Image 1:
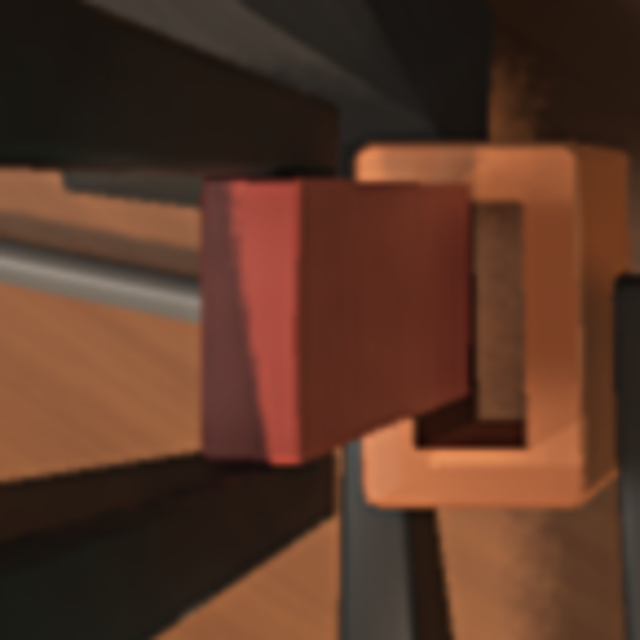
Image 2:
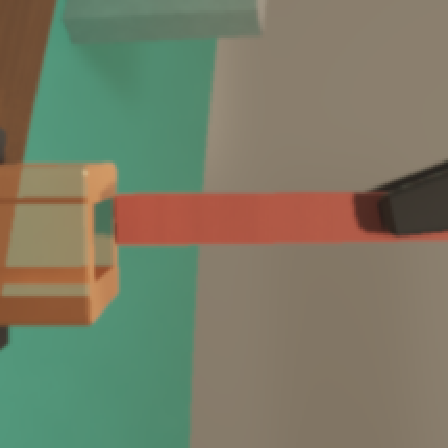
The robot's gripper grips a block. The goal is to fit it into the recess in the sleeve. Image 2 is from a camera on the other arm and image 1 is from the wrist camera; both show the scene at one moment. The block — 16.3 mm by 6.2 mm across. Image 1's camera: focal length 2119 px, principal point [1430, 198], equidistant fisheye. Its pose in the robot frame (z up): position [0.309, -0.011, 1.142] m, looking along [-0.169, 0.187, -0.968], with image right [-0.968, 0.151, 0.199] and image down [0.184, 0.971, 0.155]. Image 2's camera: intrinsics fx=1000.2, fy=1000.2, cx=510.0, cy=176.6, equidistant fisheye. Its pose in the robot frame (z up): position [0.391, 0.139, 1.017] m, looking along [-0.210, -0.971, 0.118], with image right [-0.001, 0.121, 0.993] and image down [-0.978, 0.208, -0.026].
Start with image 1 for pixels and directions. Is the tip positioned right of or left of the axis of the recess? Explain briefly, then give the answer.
Tip at [432, 287], recess at [467, 326]
Gap along the axis ≈ 2.0 mm
Pushed straight in, it lands at [438, 286]
Its miss has a component of 28.0 px left
Scale that way ≈ 11.92 px/mm
Offset = 28.0 / 11.92 = 2.3 mm
Answer: Left
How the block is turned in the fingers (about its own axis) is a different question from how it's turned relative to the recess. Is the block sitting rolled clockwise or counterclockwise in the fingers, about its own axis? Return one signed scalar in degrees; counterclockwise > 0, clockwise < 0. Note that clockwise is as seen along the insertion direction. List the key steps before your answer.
Across its tip, its midline runs from [432, 392] to [434, 182]
Square in the fingers, that would run from [432, 392] to [434, 182]
So it's rolled about 0°
Answer: 0
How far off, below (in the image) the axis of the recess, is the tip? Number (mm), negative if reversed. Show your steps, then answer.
Tip at [432, 287], recess at [467, 326]
Gap along the axis ≈ 2.0 mm
Pushed straight in, it lands at [438, 286]
Its miss has a component of 39.8 px up in the image
Scale that way ≈ 12.69 px/mm
Offset = 39.8 / 12.69 = 3.1 mm
Answer: -3.1
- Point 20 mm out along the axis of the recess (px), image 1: [404, 343]
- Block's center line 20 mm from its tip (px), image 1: [364, 299]
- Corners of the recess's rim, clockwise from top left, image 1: [408, 201], [523, 201], [528, 451], [413, 450]
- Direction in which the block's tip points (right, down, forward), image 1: [-0.22, 0.00, 0.97]
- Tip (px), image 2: [121, 217]
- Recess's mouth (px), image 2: [103, 237]
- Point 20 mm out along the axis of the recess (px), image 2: [255, 235]
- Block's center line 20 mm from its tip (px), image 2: [269, 216]
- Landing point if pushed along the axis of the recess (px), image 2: [106, 217]
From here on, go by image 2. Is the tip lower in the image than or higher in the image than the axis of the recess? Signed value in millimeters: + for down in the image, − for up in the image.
-2.5
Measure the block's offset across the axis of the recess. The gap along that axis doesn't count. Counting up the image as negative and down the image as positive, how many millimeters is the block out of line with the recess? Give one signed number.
-2.5 mm
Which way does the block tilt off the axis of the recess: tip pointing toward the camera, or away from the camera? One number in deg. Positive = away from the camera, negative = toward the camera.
0
